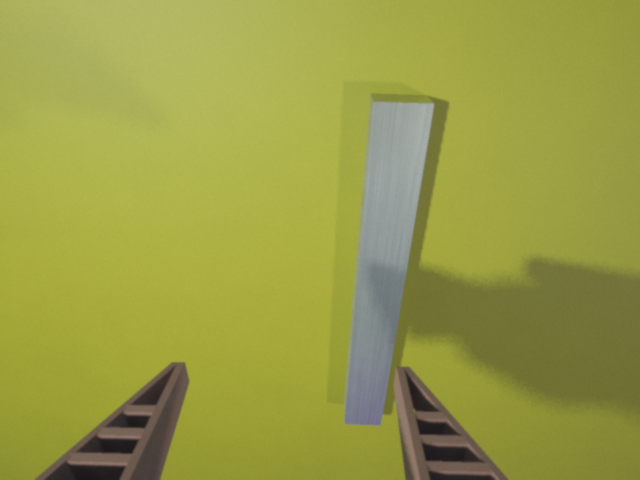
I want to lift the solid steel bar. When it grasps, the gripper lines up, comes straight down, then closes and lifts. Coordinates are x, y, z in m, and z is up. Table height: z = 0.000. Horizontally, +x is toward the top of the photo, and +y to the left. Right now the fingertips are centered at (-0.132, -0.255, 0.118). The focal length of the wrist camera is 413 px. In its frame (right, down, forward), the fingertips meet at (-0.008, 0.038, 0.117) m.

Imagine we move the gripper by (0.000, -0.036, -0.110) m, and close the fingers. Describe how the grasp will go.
It swings in the fingers, since they grip too far from its center of mass.

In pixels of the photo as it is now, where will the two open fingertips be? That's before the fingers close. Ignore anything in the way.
(321, 200) and (437, 202)
